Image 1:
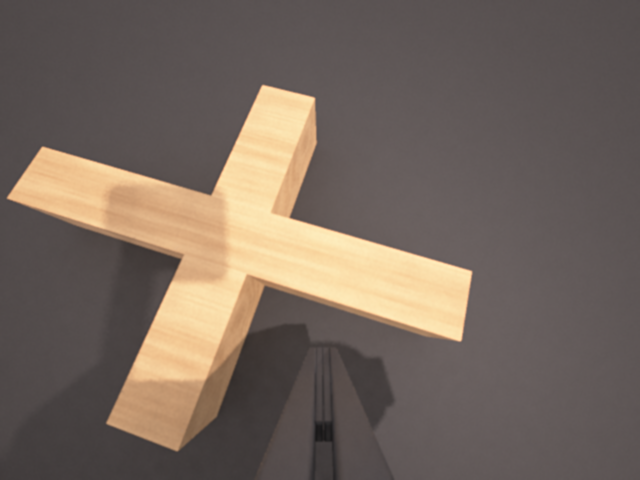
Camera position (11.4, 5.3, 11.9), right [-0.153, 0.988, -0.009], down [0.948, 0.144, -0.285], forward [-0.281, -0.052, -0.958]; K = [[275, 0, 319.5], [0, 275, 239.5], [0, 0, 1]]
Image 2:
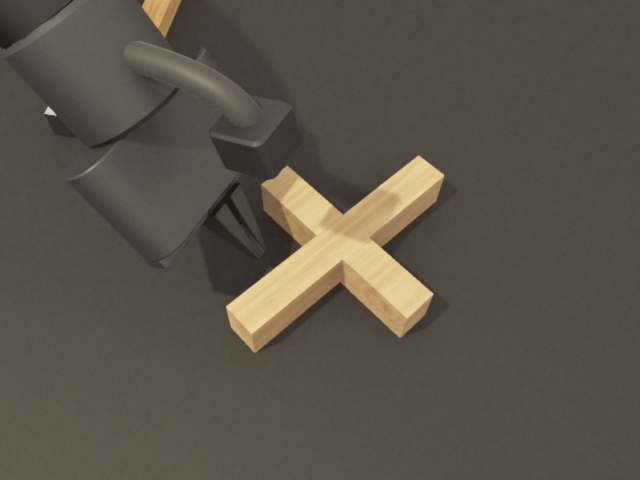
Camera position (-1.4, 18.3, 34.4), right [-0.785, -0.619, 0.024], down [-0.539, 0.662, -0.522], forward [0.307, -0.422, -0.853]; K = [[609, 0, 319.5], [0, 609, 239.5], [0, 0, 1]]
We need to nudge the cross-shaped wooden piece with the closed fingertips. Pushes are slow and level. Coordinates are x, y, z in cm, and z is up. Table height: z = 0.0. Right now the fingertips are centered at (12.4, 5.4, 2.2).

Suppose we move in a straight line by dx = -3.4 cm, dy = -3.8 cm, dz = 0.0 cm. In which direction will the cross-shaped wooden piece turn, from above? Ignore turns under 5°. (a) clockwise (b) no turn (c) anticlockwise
b

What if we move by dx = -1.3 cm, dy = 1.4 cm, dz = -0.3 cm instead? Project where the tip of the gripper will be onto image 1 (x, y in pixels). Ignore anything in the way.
(366, 320)

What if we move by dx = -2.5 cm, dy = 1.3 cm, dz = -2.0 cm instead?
(362, 291)

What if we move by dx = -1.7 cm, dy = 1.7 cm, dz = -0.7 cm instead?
(376, 310)
